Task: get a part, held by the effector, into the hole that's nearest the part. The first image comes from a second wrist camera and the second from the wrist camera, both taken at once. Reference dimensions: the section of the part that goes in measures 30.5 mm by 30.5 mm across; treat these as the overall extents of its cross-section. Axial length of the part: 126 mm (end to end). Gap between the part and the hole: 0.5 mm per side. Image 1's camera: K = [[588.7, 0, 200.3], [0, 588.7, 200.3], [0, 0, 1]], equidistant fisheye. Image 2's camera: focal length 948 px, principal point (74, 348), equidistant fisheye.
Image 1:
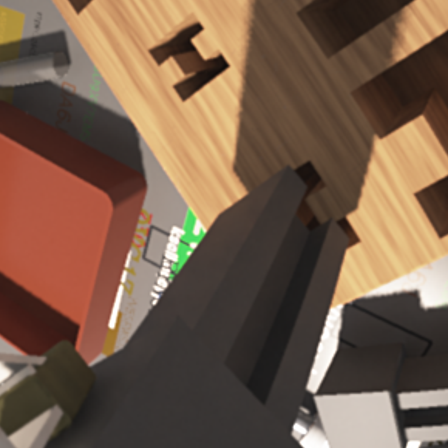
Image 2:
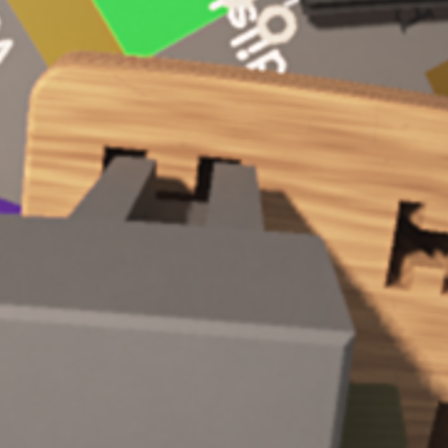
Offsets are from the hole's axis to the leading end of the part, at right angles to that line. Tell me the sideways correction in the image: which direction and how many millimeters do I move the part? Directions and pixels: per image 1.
Right, 2 mm
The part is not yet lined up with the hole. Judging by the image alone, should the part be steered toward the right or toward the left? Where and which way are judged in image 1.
Toward the right
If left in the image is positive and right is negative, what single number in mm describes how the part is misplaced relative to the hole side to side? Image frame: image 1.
+2 mm
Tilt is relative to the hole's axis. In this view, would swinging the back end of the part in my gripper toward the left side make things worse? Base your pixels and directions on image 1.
No
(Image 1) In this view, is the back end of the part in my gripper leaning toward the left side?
No
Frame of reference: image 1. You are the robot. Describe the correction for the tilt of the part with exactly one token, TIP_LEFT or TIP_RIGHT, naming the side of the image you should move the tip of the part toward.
TIP_RIGHT
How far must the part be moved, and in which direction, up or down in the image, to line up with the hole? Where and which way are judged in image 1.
2 mm down
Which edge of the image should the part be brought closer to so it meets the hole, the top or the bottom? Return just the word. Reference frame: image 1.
bottom
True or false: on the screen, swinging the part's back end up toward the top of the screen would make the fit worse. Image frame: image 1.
False
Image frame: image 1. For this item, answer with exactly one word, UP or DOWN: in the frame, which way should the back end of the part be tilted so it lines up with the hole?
UP
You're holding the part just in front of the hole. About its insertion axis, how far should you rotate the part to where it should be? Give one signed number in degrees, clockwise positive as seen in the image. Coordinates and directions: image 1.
+3°
